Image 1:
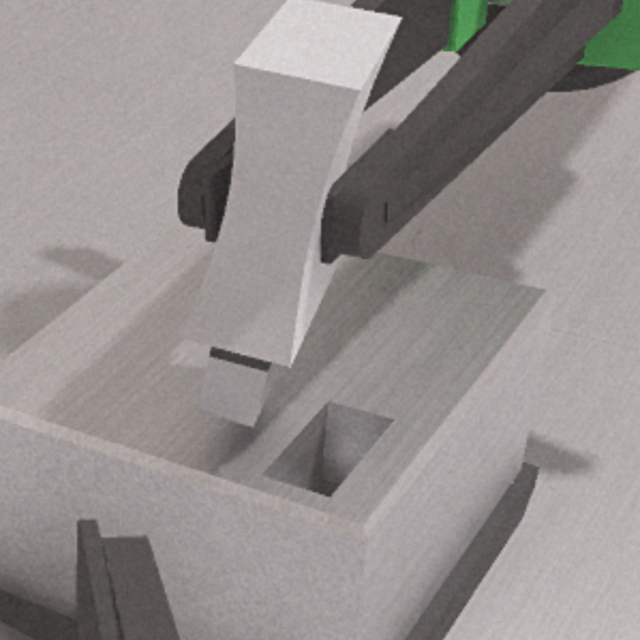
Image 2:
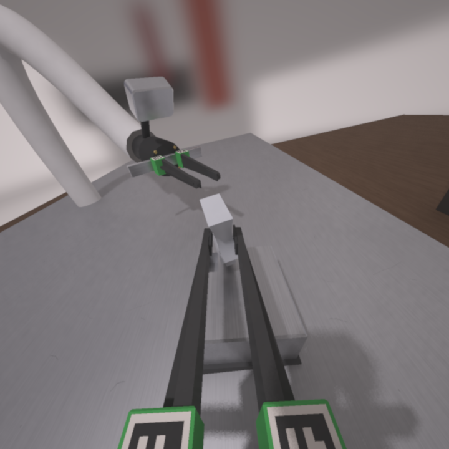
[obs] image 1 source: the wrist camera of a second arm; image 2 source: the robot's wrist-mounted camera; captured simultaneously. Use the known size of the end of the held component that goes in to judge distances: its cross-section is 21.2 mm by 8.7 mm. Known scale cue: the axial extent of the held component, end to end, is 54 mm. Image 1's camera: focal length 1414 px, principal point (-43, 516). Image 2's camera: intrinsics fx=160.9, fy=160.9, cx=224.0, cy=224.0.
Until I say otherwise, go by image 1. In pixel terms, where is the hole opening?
(329, 446)
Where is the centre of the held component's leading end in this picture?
(241, 388)
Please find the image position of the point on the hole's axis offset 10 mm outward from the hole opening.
(335, 390)
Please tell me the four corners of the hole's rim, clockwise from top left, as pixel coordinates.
(328, 400), (394, 419), (330, 497), (261, 475)
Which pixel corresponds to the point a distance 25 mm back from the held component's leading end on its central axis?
(276, 240)
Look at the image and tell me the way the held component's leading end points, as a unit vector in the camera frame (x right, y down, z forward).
[-0.08, 0.80, 0.59]
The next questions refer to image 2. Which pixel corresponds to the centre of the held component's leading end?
(227, 256)
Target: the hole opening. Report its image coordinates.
(212, 261)
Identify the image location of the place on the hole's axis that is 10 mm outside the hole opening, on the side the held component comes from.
(210, 253)
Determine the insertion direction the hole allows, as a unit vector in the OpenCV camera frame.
[0.07, 0.82, 0.57]
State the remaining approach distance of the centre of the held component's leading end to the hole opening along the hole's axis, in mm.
6 mm
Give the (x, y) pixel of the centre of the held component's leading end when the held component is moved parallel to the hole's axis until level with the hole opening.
(228, 260)
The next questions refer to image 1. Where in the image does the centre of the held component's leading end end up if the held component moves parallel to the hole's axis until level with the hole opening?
(239, 419)
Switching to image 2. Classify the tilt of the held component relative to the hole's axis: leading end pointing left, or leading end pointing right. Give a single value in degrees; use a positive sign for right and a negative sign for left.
7
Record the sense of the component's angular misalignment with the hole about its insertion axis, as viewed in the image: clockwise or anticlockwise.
anticlockwise
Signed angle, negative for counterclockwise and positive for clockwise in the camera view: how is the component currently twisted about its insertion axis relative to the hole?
-13°
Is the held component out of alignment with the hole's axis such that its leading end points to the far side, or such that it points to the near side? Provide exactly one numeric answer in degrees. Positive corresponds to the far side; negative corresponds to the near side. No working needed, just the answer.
5
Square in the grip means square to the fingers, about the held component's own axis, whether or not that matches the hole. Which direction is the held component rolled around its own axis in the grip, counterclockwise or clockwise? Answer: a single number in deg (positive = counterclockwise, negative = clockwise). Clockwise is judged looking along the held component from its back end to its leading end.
14
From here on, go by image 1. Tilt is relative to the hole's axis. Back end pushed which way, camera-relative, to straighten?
Toward the camera.
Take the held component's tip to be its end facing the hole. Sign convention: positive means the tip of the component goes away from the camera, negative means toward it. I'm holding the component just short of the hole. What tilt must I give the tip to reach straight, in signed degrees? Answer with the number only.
3
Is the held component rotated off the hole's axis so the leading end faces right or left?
Left
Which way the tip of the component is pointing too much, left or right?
It points too much to the left.
